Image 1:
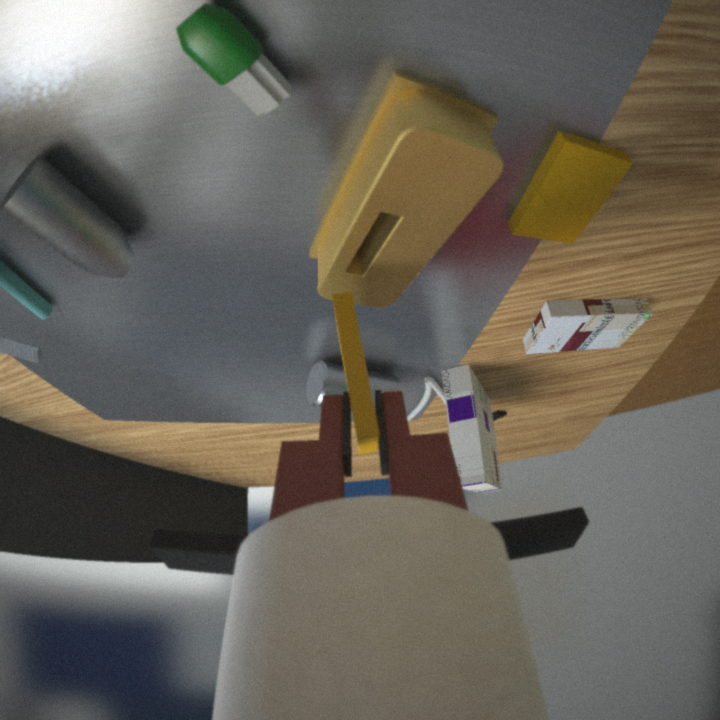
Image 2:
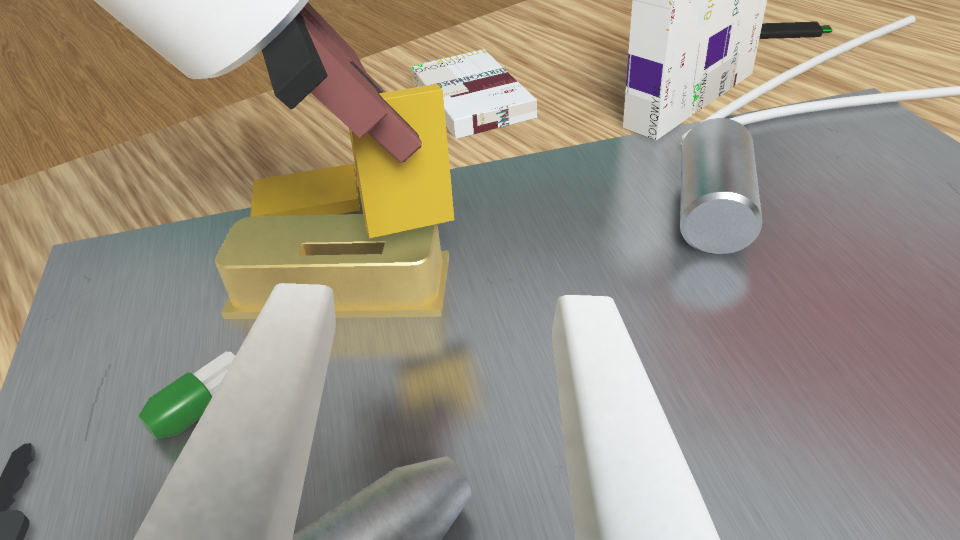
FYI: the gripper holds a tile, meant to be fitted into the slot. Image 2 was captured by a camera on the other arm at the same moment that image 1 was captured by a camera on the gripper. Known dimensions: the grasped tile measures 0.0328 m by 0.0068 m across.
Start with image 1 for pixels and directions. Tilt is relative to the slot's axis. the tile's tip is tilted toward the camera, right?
yes

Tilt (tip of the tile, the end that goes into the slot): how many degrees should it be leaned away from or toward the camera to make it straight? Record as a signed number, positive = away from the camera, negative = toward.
3.0°

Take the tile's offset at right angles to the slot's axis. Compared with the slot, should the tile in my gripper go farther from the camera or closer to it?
It should go closer to the camera.
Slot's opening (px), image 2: [341, 248]
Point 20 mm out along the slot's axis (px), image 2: [331, 206]
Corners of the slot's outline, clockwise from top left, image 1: [380, 212], [401, 217], [362, 276], [344, 273]
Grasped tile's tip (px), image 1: [344, 314]
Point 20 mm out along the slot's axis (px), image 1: [374, 295]

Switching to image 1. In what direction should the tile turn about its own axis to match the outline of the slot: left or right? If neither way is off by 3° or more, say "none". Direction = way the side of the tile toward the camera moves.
Right

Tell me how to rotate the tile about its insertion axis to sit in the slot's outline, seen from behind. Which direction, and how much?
Clockwise, 22.4 degrees
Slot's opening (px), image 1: [370, 247]
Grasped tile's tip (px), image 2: [410, 225]
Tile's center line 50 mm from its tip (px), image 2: [393, 96]
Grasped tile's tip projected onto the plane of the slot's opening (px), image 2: [413, 246]
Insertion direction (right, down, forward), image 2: [0.07, 0.75, 0.66]
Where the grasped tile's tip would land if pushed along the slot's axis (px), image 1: [343, 292]
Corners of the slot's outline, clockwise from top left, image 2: [302, 243], [384, 241], [381, 253], [298, 254]

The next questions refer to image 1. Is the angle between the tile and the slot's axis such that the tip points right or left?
Left
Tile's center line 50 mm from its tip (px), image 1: [367, 443]
